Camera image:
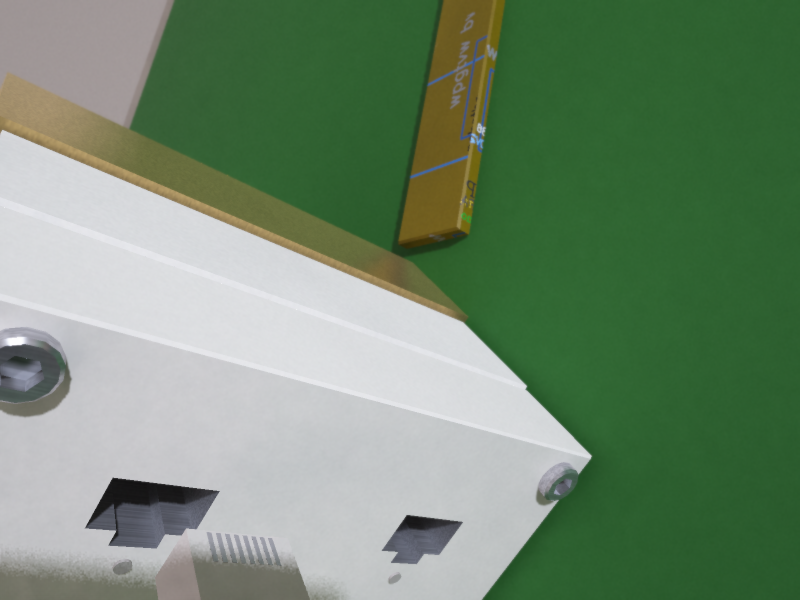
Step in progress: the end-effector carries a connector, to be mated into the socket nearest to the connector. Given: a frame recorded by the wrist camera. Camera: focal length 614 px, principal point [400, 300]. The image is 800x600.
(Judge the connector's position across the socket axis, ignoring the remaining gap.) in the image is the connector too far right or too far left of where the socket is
too far right
